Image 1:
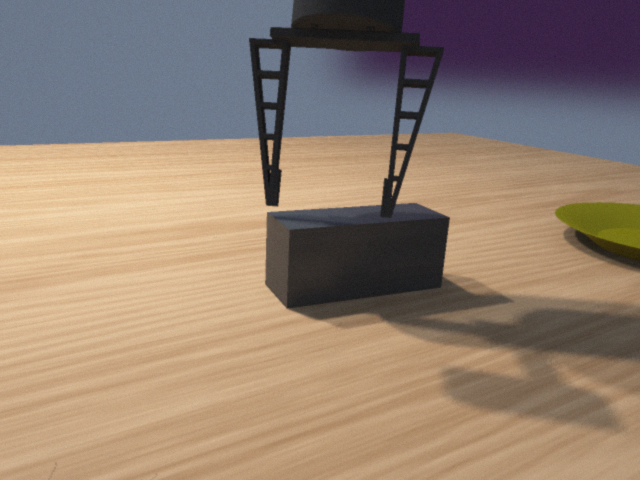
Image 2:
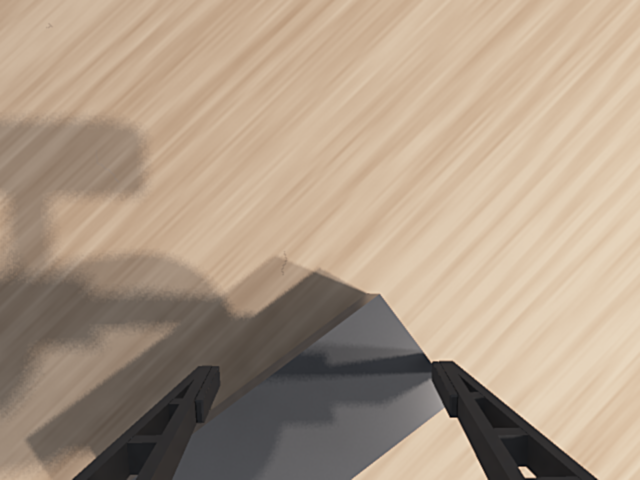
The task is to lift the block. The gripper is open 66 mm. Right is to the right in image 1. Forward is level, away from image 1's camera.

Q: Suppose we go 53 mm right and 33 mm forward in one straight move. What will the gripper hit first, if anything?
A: Nothing
